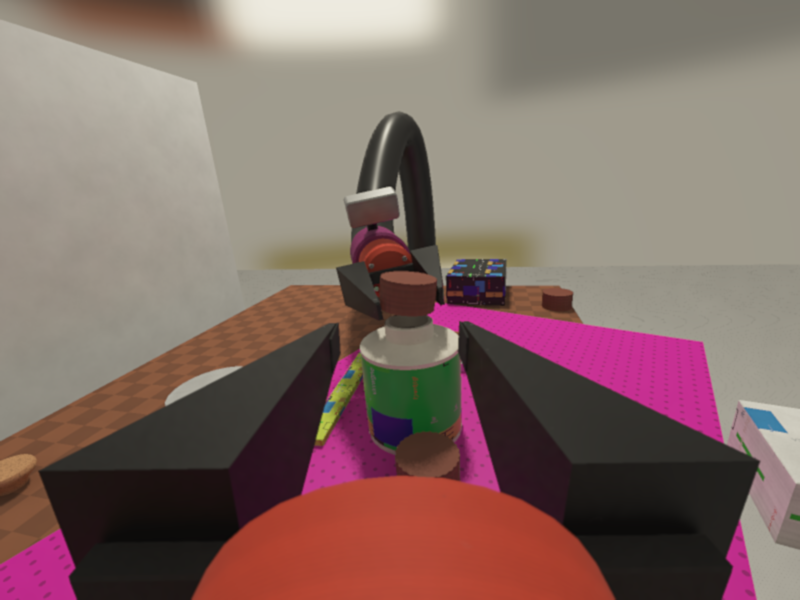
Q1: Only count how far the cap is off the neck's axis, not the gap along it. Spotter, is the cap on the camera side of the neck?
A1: No
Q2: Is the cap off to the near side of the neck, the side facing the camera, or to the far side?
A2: far
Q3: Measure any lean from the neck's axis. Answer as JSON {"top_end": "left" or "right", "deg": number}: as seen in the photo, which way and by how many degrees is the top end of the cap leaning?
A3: {"top_end": "right", "deg": 8}
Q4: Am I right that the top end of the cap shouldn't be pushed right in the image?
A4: Yes
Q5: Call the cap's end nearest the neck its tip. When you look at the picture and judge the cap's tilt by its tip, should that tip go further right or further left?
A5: The tip should go further right.
